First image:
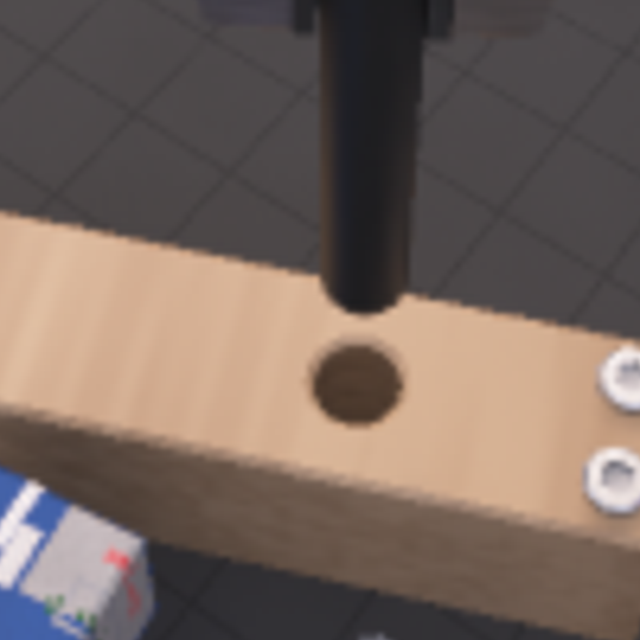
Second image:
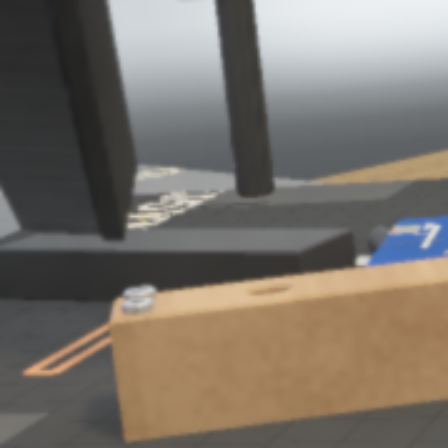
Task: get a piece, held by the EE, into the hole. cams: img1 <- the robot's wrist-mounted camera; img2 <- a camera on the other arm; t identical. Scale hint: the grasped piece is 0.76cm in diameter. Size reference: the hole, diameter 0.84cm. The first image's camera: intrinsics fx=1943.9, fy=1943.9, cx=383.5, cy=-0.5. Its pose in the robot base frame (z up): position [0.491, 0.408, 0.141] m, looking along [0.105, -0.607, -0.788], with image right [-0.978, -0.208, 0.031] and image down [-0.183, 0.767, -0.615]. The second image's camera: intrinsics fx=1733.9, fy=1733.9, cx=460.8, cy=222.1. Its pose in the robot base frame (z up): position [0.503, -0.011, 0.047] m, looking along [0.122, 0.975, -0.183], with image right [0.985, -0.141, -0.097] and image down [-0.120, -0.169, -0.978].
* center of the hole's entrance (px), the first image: [357, 381]
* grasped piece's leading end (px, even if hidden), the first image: [364, 281]
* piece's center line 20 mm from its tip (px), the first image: [368, 153]
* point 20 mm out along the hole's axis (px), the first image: [362, 274]
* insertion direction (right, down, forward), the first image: [-0.03, 0.62, 0.79]
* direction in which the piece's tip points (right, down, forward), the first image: [-0.02, 0.62, 0.79]
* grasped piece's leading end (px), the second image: [256, 194]
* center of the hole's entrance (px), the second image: [268, 288]
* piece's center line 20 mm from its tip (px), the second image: [244, 92]
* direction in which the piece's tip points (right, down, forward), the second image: [0.09, 0.98, 0.18]
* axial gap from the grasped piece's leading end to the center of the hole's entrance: 19 mm
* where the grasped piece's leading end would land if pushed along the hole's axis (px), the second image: [267, 288]
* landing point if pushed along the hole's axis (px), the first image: [360, 382]

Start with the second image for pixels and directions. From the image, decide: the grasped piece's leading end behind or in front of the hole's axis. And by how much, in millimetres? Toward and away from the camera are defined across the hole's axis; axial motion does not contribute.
0 mm
